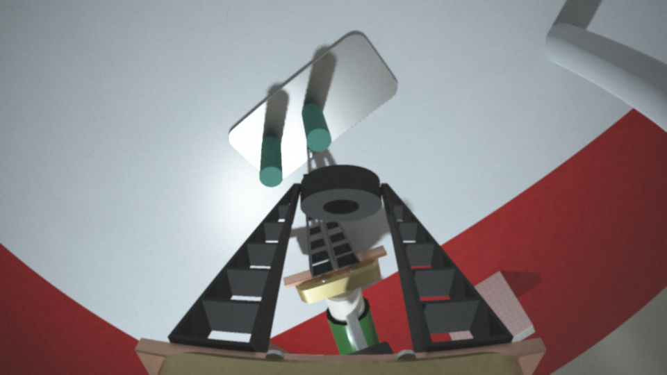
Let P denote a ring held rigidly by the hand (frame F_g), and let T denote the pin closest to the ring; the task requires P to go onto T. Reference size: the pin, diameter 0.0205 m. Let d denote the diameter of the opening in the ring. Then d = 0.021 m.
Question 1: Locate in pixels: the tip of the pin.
(319, 140)
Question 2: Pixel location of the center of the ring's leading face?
(340, 184)
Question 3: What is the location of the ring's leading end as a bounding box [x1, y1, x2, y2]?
[300, 164, 379, 201]
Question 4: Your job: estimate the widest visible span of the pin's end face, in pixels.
25 px
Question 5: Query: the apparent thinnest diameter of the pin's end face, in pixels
22 px
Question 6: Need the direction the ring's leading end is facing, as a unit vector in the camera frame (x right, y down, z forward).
[-0.03, -0.89, 0.45]
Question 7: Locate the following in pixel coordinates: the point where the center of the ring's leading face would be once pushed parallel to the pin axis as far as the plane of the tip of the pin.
(323, 127)
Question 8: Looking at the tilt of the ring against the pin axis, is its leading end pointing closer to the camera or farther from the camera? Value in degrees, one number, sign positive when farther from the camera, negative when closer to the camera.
-27
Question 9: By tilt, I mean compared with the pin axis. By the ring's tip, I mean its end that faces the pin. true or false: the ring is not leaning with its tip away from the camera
true
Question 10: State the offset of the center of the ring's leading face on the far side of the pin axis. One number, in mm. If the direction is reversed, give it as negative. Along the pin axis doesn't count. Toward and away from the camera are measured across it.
-10
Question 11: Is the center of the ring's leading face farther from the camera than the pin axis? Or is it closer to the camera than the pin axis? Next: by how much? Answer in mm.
Closer, 10 mm
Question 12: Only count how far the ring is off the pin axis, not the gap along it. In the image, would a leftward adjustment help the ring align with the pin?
Yes
